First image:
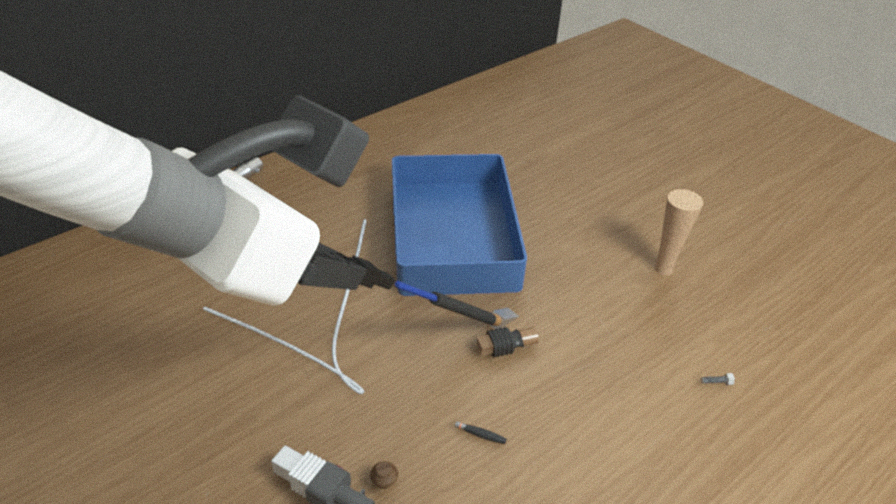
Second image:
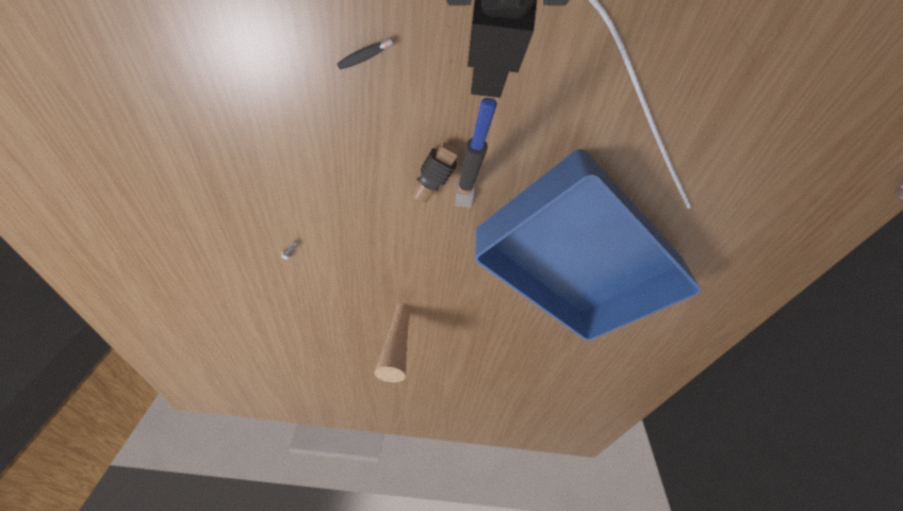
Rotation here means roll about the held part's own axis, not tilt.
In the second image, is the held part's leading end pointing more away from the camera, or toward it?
away

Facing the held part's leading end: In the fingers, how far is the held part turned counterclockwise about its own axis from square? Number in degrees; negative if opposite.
6

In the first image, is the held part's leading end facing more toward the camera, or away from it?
away
